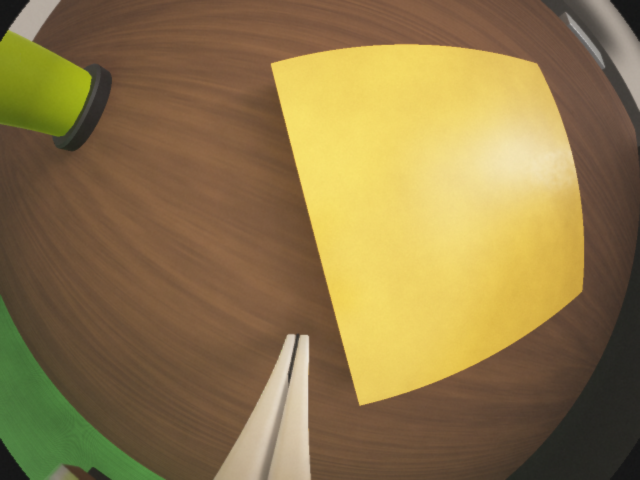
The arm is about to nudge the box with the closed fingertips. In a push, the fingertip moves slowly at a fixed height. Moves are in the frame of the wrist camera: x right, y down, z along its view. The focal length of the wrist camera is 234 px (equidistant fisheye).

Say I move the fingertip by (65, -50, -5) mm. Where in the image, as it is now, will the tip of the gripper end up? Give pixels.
(416, 258)

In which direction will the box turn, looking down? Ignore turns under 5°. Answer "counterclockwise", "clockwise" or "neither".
neither

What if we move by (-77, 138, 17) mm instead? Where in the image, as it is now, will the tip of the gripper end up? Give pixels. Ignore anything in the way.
(225, 451)
